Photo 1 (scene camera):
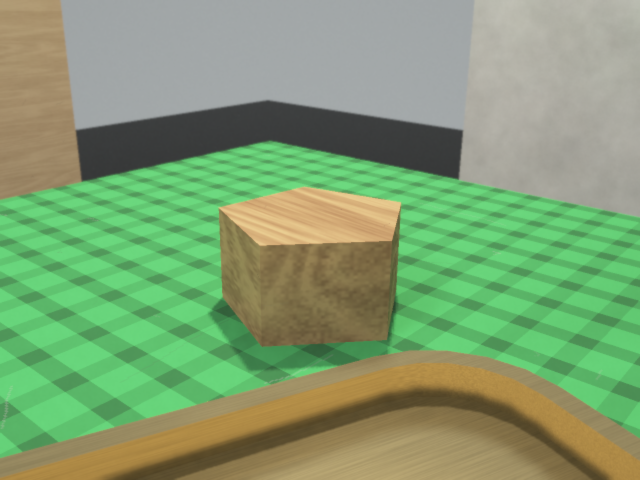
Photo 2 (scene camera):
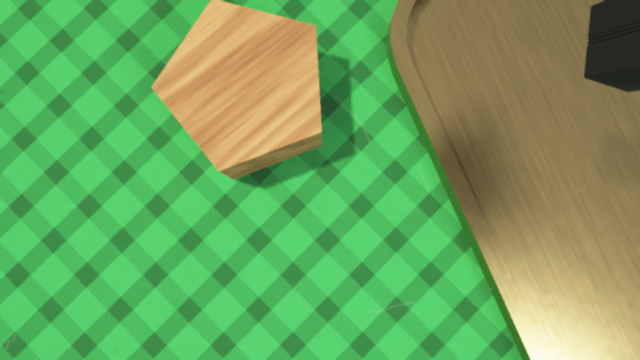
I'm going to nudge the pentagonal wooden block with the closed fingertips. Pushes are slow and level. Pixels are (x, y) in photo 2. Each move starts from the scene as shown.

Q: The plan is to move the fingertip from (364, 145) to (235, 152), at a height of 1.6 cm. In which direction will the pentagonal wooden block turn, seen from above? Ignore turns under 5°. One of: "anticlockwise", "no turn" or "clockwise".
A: clockwise

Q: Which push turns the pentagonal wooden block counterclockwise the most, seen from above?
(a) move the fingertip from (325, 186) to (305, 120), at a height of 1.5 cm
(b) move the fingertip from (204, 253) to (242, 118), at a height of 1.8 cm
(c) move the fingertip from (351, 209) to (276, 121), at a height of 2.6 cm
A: (a)
